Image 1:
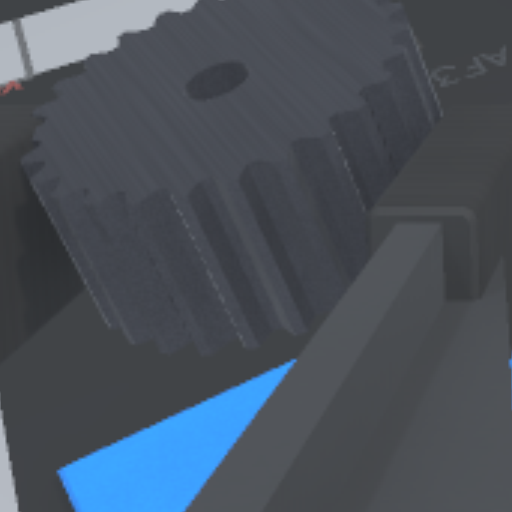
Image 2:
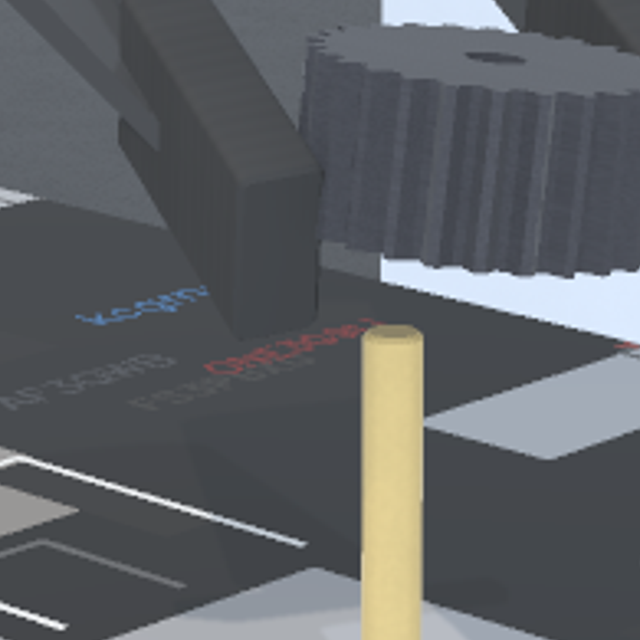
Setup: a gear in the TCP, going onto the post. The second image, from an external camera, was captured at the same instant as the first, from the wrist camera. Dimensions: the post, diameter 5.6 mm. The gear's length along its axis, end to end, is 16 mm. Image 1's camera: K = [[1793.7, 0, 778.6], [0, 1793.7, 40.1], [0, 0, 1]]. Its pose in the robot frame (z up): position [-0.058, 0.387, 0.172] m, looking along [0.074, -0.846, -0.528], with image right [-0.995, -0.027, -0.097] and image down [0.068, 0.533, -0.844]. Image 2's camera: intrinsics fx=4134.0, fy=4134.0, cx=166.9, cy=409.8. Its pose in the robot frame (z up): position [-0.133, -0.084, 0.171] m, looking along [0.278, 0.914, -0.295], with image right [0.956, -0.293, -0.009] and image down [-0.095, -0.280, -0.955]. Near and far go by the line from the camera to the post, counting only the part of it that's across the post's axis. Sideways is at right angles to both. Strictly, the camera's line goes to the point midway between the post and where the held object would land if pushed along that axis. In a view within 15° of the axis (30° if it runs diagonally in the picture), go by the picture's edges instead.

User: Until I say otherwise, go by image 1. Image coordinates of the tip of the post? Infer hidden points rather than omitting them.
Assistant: [390, 283]
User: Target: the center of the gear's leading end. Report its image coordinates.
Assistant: [281, 224]
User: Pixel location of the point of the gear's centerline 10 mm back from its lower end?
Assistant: [242, 137]
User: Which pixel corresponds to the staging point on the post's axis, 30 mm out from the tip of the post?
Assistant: [316, 12]
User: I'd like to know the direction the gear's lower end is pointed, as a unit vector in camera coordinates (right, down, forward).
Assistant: [0.20, 0.83, 0.53]
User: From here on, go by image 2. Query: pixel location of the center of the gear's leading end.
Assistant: [475, 233]
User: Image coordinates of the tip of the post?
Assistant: [393, 331]
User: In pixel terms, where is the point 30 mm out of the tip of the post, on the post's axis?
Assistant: [396, 7]
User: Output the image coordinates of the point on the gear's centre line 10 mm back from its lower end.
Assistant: [487, 125]
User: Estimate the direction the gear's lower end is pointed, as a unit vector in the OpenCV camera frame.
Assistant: [-0.09, 0.96, 0.25]
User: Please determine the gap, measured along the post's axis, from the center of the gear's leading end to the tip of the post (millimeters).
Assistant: 8.3
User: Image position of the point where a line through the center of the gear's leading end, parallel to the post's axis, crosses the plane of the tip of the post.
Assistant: [474, 320]
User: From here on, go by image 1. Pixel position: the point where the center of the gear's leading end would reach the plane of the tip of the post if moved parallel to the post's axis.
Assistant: [303, 294]
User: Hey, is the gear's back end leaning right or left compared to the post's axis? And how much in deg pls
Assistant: 5.9 degrees left
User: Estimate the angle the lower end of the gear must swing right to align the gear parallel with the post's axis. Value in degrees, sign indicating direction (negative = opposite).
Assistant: -5.9
